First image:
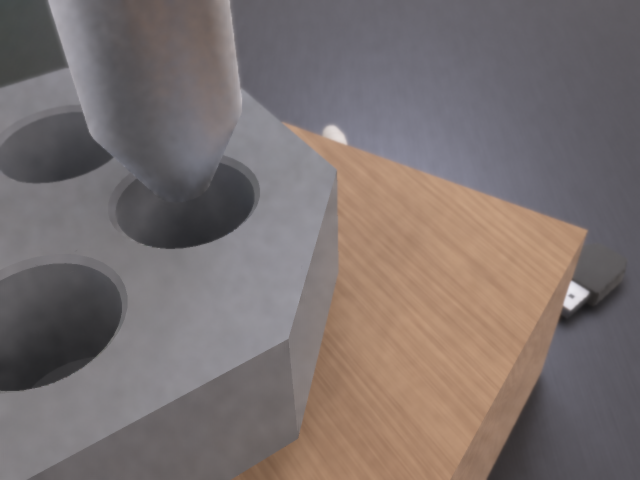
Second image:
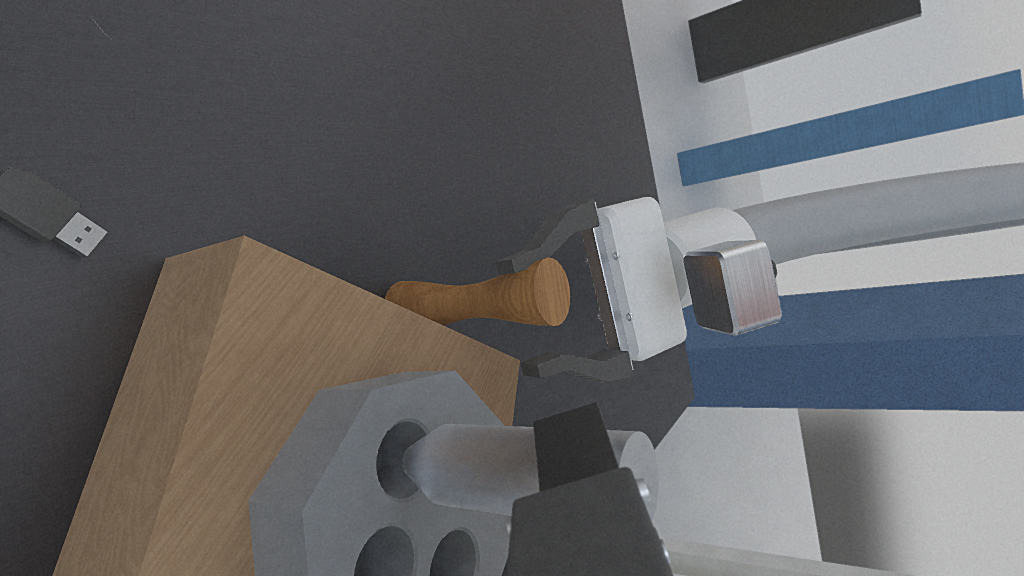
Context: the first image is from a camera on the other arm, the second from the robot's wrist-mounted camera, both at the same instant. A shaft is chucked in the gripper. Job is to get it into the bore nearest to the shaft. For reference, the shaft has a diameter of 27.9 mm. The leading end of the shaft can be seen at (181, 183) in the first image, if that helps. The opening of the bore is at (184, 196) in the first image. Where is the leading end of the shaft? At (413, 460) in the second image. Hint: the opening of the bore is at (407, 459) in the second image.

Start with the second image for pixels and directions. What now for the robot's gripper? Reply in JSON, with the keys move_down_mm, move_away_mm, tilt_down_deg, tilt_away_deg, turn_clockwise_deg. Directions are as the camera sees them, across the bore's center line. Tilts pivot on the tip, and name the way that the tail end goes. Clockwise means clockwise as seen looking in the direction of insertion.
{"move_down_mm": -0.1, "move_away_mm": 0.0, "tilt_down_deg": 0, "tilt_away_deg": 0, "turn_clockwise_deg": 0}
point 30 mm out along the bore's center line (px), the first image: (155, 61)
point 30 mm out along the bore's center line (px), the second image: (468, 465)
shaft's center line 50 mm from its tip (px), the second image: (523, 470)
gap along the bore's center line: 3 mm
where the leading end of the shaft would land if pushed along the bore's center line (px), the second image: (407, 459)
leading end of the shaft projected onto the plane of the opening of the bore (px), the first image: (184, 196)
